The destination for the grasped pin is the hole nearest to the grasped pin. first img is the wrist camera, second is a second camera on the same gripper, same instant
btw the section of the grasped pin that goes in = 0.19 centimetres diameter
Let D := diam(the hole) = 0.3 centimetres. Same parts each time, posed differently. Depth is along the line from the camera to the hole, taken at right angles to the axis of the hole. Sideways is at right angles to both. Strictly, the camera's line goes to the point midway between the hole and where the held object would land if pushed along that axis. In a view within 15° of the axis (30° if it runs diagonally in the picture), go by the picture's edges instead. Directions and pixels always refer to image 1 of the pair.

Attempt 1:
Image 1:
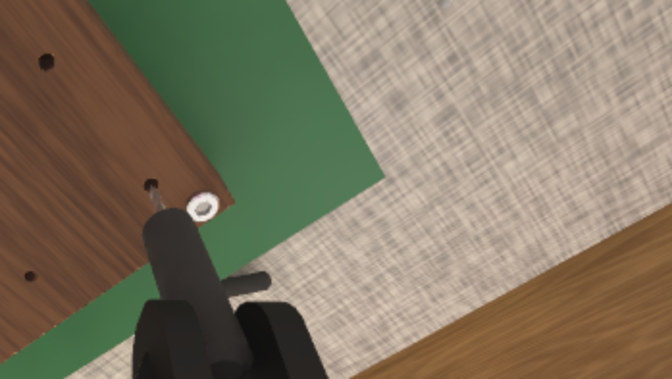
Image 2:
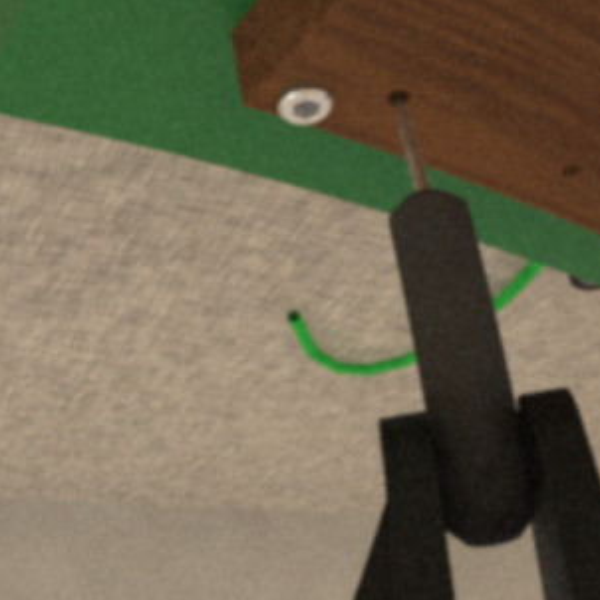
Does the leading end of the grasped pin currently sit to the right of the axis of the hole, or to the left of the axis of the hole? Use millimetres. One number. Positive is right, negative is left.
0
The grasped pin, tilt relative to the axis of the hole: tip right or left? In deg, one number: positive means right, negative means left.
0.0
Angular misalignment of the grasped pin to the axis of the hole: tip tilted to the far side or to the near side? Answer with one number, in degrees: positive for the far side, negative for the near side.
0.0
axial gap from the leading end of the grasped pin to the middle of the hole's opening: 0 mm

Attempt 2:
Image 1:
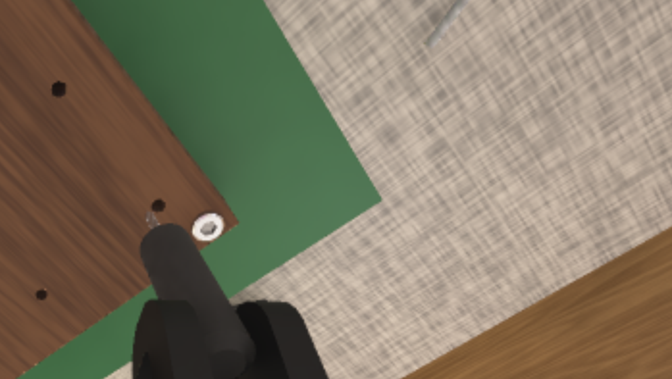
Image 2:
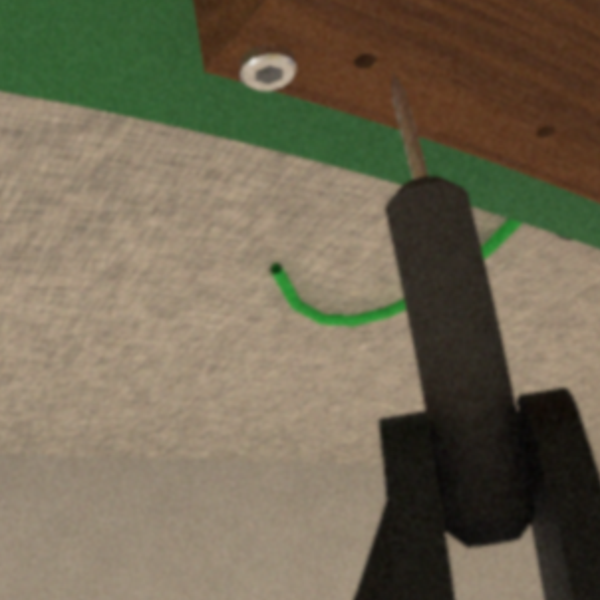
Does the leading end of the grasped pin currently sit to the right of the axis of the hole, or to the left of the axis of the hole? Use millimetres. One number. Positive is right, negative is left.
-3
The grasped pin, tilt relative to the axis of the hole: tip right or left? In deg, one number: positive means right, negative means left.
-2.0
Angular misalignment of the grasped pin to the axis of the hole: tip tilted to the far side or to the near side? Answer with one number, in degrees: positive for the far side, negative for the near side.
3.7
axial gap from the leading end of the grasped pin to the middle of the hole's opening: 3 mm

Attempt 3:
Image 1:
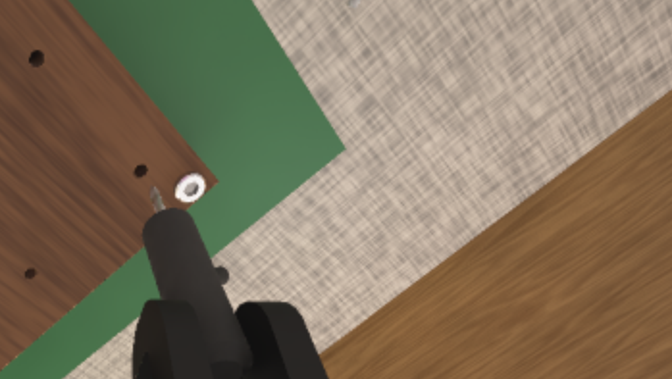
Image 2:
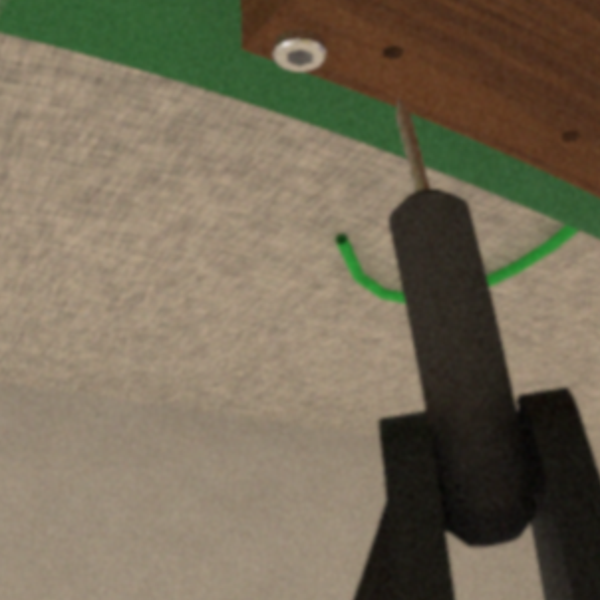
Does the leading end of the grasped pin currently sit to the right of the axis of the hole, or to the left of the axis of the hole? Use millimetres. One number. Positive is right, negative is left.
0
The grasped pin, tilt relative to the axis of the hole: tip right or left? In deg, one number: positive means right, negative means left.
8.2
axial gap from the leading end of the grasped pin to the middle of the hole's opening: 8 mm

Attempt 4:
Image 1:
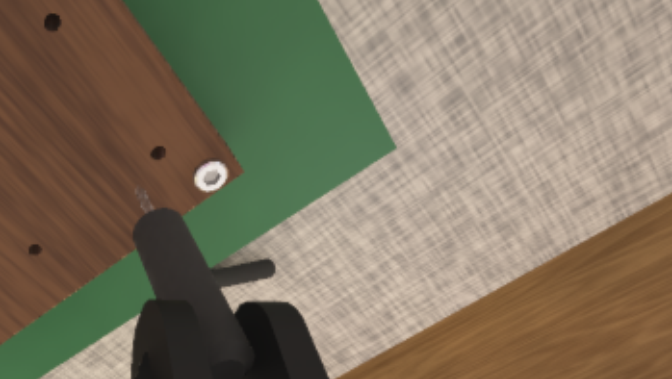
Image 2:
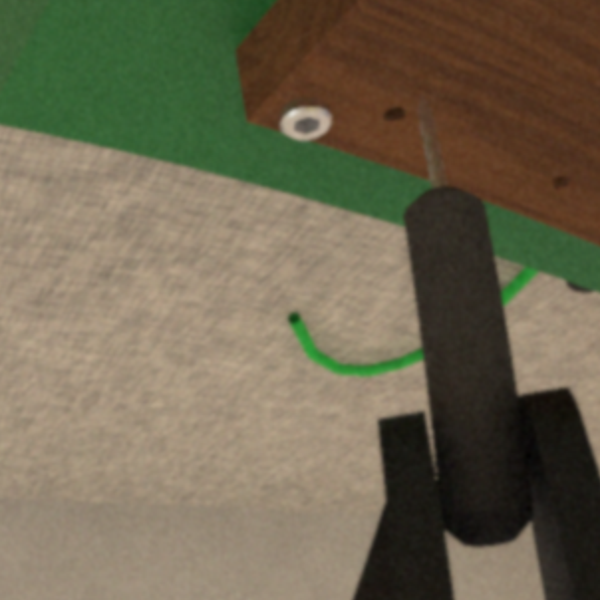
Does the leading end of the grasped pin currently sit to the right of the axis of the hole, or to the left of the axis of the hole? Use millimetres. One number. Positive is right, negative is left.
-6
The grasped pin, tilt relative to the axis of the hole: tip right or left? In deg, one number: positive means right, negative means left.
-3.0
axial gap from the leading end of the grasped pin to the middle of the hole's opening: 2 mm
